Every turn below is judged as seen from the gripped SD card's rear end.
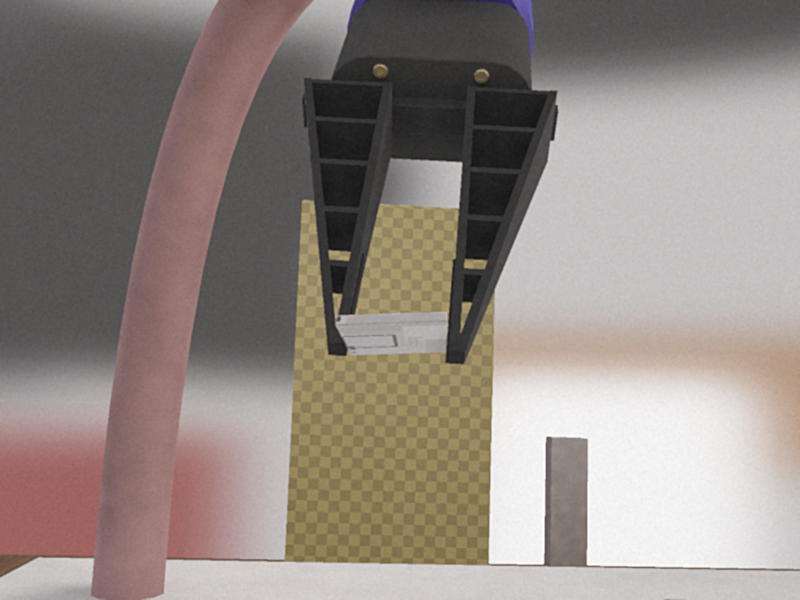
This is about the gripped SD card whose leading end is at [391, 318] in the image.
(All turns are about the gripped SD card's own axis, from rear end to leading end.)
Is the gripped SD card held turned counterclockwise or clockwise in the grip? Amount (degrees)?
clockwise, 6 deg
